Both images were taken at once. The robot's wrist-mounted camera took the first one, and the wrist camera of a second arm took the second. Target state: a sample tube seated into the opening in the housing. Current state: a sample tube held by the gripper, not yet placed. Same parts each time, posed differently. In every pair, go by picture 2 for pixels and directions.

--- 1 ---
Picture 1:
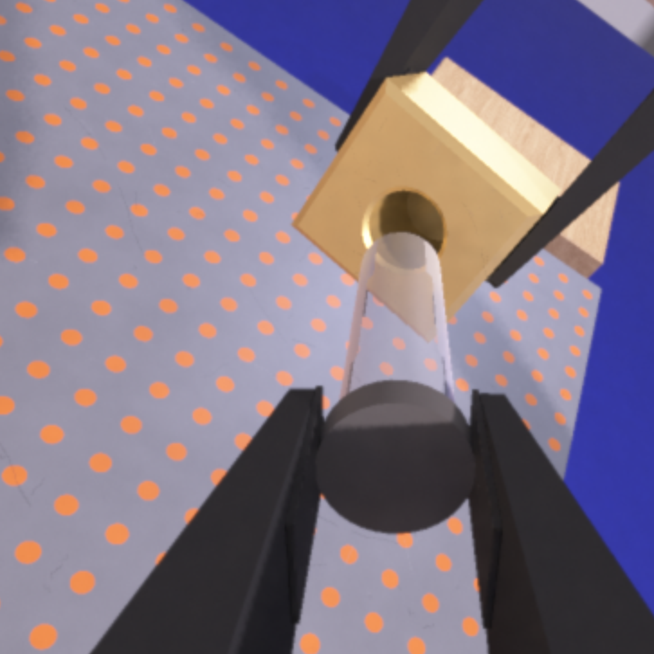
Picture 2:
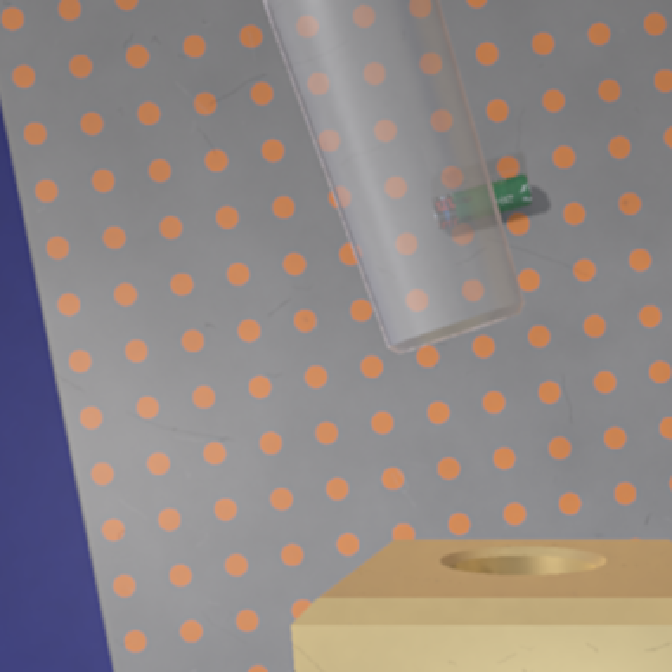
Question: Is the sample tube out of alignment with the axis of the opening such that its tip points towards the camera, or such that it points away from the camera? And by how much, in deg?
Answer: Away, 7°

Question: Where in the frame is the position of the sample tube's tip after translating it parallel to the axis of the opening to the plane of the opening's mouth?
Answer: (464, 565)

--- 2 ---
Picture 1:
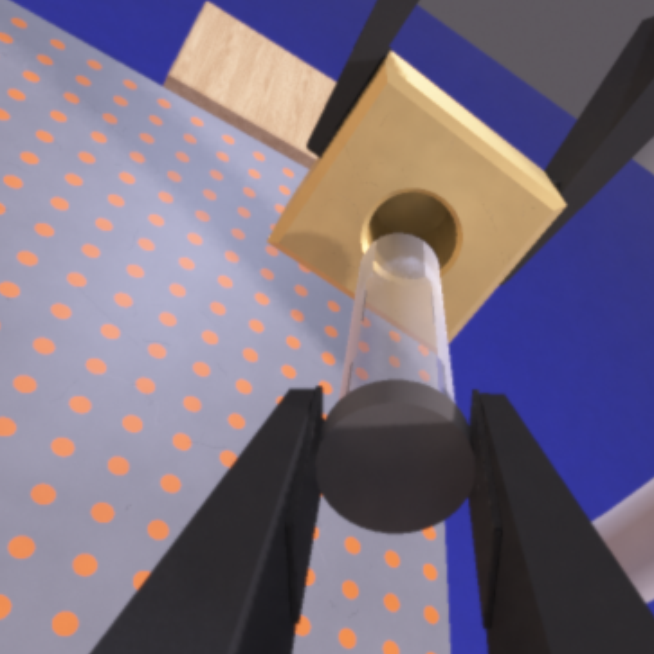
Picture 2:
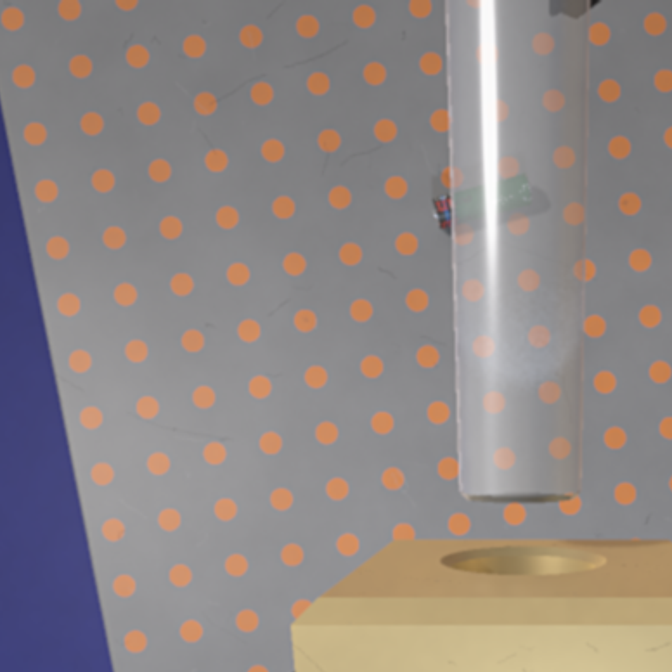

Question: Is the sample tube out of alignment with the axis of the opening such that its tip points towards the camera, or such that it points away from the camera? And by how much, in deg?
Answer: 0°

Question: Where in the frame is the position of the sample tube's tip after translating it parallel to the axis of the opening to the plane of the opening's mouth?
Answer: (520, 552)

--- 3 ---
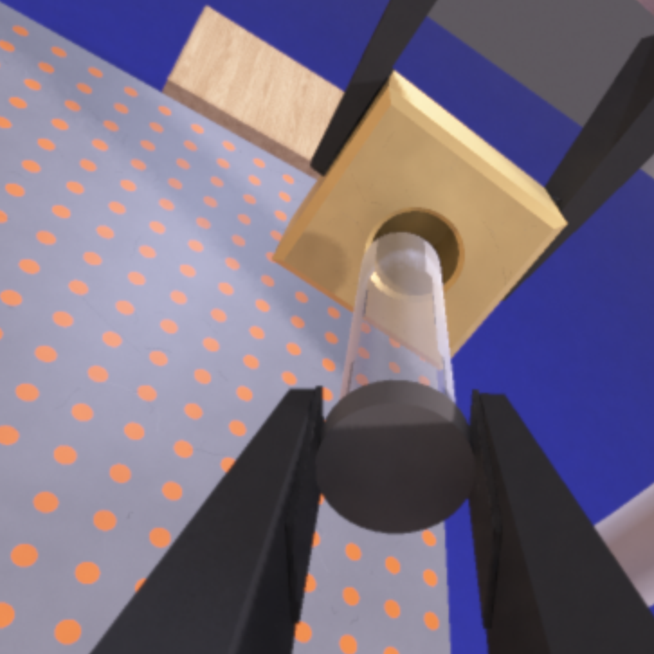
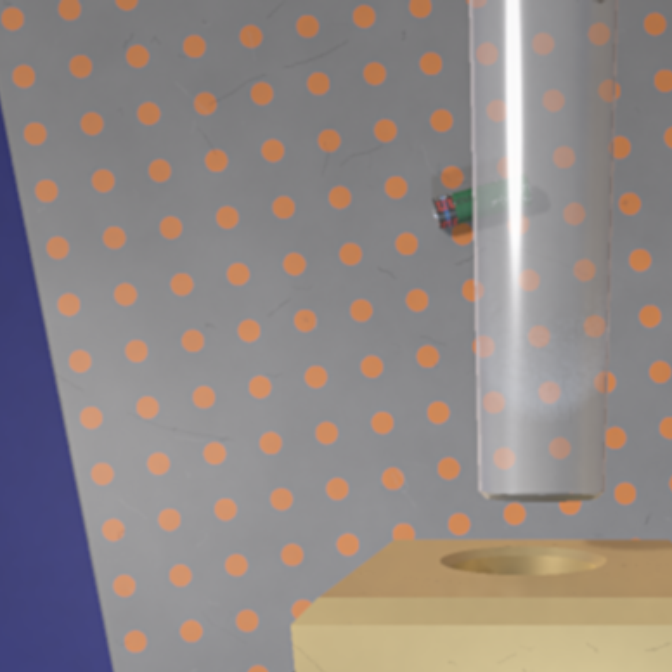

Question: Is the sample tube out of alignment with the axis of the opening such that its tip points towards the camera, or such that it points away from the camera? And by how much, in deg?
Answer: 0°

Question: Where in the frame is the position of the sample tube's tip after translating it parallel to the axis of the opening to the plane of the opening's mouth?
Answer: (541, 556)

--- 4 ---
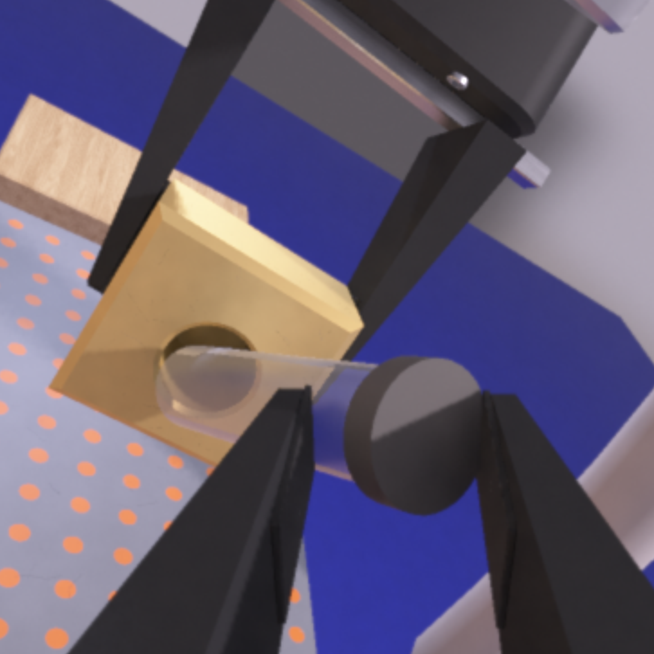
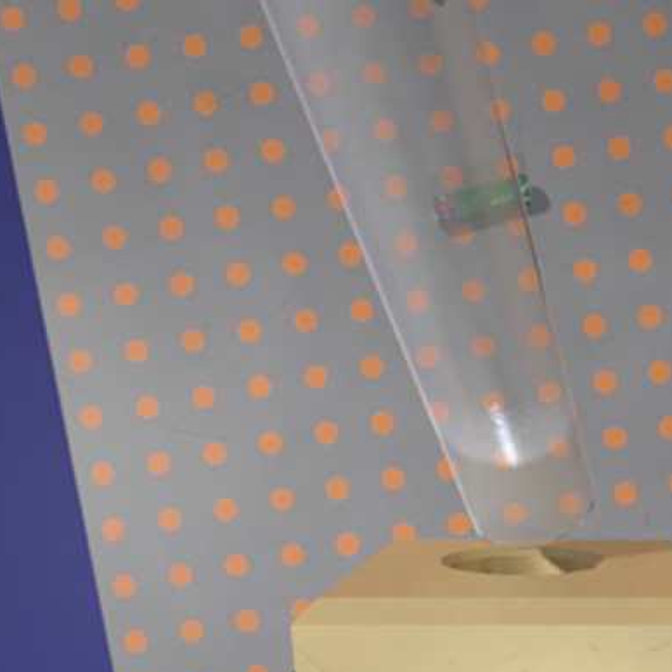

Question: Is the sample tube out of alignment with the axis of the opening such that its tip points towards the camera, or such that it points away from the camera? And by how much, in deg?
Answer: Away, 29°

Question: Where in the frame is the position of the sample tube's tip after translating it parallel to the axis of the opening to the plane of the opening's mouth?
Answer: (535, 556)

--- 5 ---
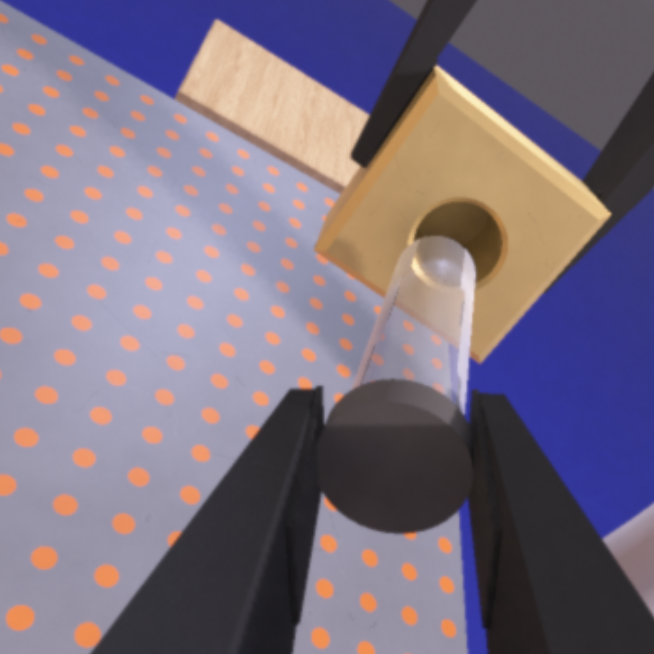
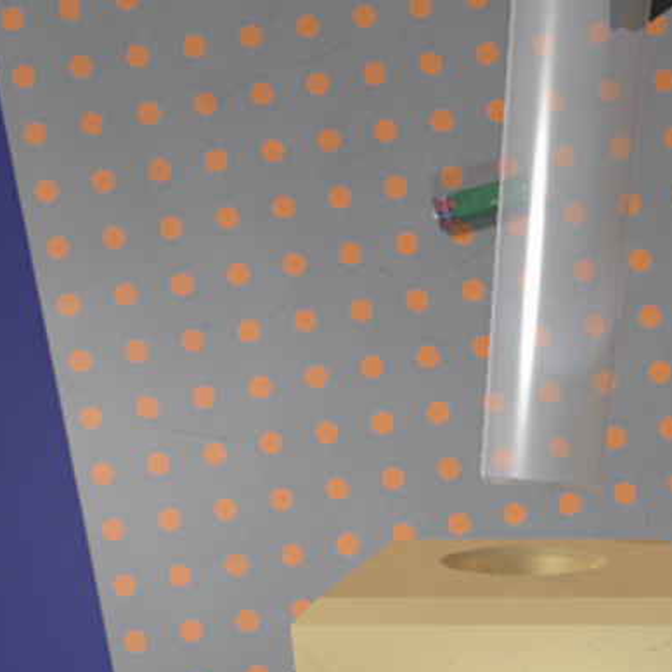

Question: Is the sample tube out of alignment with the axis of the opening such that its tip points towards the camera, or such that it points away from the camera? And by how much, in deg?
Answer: Towards, 4°

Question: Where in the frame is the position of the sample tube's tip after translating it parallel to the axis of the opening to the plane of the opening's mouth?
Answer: (541, 552)
